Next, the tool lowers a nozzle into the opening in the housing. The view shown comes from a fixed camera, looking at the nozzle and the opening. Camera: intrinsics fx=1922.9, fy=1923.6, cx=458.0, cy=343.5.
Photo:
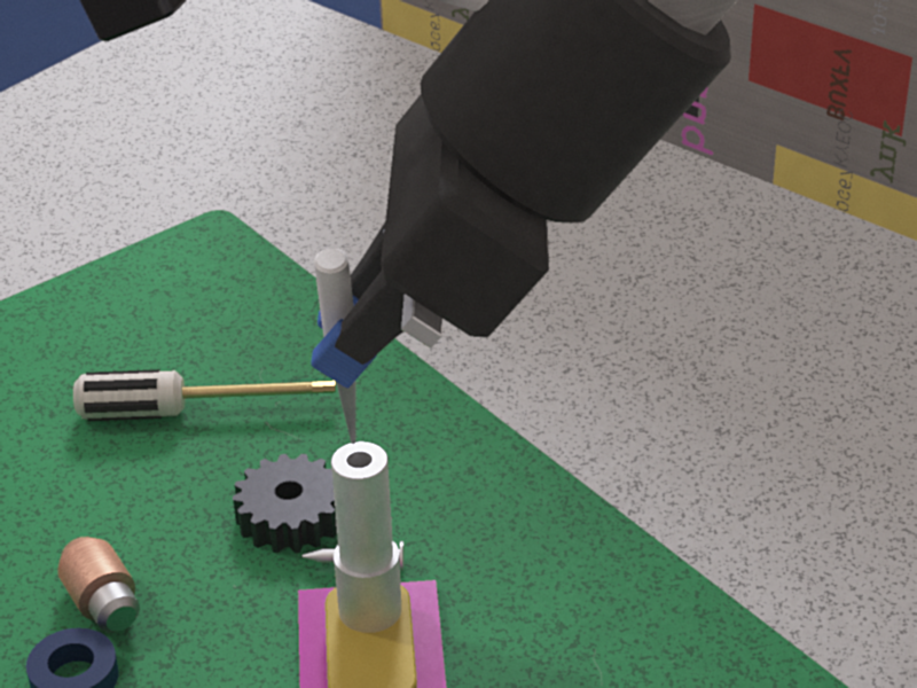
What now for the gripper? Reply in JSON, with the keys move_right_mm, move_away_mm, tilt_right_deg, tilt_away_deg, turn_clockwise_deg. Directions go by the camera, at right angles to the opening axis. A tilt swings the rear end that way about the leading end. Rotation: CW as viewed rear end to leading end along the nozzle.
{"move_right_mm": 1.6, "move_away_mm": -0.6, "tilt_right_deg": 2, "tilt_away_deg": 11, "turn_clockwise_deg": 0}
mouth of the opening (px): (359, 459)
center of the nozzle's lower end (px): (353, 442)
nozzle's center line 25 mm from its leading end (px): (347, 396)
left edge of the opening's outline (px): (346, 460)
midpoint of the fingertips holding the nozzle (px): (333, 349)
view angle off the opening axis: 49°
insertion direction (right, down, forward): [0.02, 0.79, 0.61]
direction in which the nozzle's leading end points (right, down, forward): [0.04, 0.66, 0.75]
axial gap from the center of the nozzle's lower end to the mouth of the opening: 8 mm
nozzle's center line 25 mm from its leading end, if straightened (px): (349, 387)
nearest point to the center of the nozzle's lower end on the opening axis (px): (358, 443)
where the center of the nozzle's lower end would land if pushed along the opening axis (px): (354, 459)
